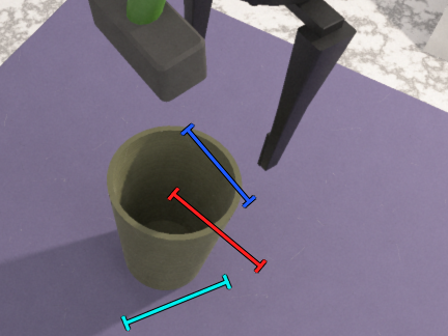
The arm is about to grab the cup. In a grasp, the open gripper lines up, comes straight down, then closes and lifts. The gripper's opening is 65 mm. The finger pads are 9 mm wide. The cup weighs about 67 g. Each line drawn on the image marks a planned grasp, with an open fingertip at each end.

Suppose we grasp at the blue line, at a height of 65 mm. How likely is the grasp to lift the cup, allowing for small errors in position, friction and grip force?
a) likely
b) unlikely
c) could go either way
b
